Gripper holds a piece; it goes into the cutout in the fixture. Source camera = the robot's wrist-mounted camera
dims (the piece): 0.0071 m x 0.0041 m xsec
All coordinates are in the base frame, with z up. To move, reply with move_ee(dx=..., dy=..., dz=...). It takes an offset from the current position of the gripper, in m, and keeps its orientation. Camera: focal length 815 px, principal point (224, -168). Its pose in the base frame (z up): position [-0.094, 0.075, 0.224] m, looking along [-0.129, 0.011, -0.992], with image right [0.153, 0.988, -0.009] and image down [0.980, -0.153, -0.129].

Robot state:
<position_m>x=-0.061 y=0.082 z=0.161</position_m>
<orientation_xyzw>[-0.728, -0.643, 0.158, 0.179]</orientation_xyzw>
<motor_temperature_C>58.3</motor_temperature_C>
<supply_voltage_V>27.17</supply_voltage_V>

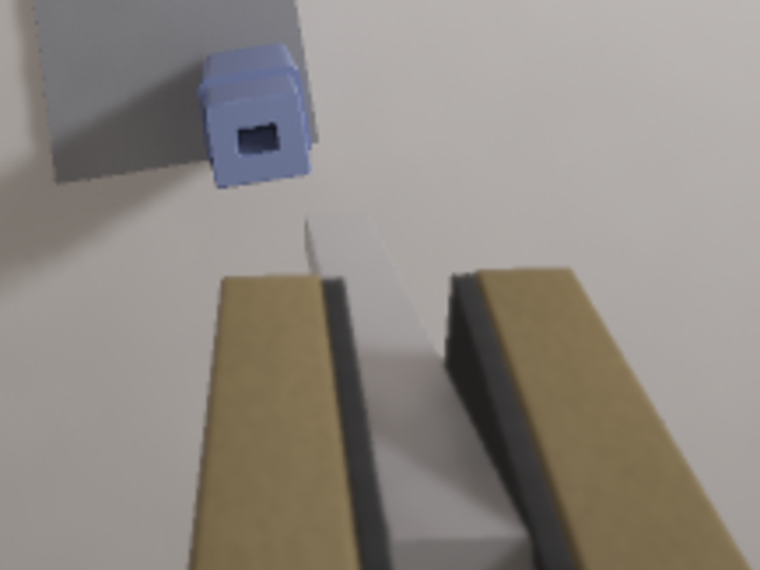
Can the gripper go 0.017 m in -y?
move_ee(dx=0.000, dy=-0.017, dz=0.000)
